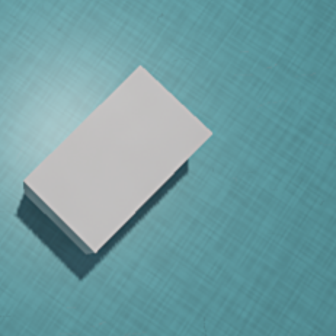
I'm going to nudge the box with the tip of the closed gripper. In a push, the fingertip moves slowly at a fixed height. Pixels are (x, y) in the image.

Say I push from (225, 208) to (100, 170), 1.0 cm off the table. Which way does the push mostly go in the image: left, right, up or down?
left

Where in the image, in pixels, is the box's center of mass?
(111, 165)

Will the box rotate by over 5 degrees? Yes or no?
No
